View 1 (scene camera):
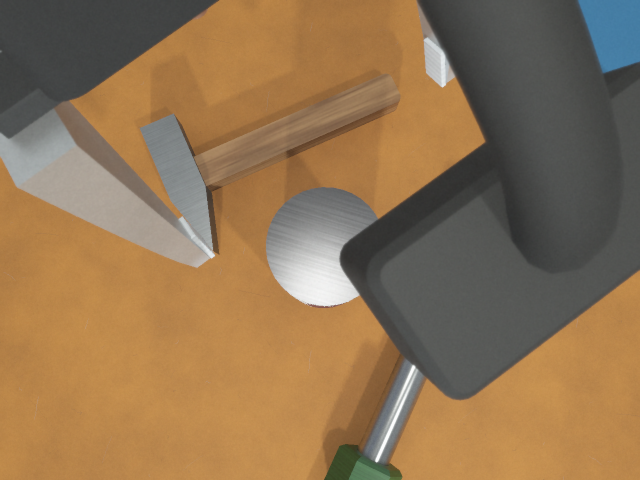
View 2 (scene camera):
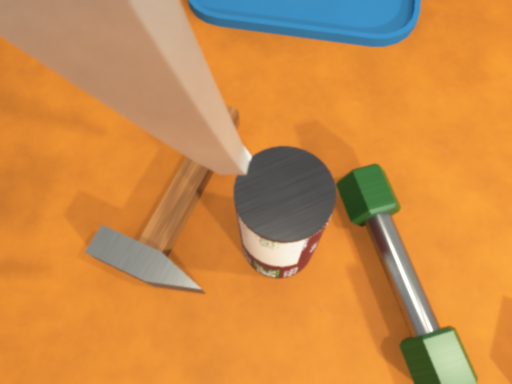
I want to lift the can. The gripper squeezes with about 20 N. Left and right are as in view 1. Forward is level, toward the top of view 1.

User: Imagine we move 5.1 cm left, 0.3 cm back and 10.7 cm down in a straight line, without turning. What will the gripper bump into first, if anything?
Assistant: Nothing
